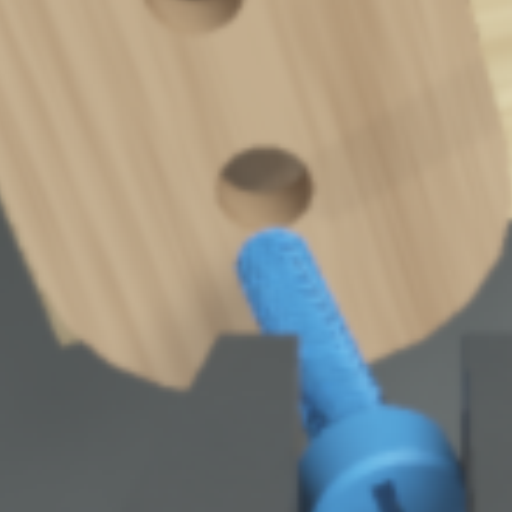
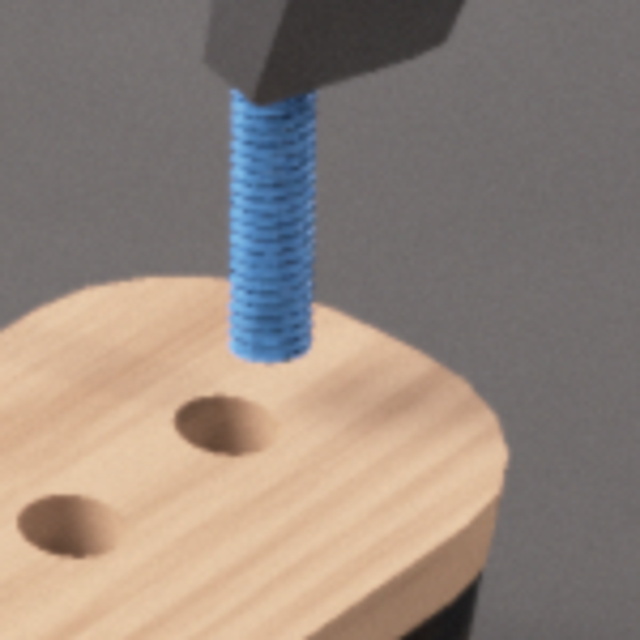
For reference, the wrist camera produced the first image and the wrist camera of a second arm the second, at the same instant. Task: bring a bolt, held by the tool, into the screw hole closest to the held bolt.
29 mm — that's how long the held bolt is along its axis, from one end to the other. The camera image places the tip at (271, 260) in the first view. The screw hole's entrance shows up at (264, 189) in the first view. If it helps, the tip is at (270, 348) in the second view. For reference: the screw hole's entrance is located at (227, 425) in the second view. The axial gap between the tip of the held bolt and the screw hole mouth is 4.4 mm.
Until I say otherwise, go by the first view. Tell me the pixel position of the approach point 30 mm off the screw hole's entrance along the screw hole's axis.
(287, 454)

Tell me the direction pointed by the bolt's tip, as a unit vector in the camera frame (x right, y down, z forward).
[-0.27, -0.55, 0.79]

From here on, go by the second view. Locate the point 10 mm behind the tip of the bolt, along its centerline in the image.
(273, 187)

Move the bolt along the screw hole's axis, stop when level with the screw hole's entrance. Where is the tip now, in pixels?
(261, 411)

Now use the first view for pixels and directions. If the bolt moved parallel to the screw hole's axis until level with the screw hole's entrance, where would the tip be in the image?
(268, 226)

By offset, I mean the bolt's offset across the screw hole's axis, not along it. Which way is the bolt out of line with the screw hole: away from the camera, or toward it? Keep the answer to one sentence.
It is out of line away from the camera.

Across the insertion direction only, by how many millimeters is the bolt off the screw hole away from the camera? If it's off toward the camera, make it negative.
+2.7 mm

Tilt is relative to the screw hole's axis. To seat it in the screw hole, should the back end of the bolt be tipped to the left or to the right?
left

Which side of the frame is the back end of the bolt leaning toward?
Right

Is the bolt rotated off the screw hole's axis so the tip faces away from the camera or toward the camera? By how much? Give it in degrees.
Toward, 1.0 deg

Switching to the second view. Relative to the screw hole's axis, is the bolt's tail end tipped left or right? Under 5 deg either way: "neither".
Left

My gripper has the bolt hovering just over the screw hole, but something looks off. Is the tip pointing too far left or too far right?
Too far right.
